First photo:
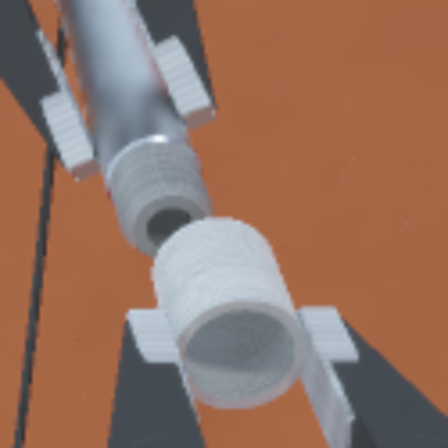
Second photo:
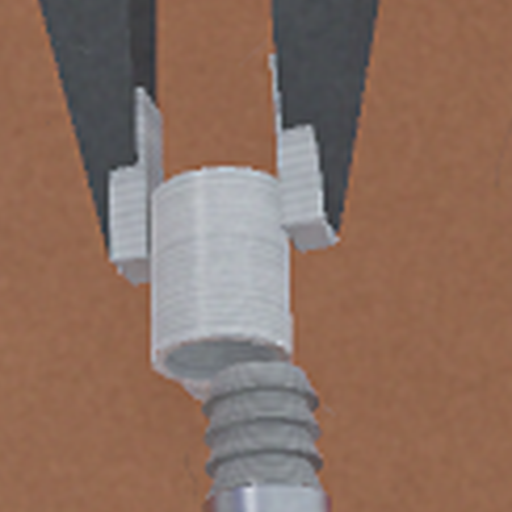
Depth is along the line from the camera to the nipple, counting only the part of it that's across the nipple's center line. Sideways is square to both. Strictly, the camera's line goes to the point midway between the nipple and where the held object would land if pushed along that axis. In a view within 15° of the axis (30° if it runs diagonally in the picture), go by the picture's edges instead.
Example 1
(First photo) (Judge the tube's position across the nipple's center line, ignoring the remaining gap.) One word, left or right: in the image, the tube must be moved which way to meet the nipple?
left
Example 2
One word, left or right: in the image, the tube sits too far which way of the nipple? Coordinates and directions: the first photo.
right
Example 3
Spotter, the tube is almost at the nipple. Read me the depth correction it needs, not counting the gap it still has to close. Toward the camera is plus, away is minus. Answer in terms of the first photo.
+6.8 mm
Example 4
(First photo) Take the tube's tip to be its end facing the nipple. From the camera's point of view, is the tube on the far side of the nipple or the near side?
The far side
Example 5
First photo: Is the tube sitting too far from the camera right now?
Yes
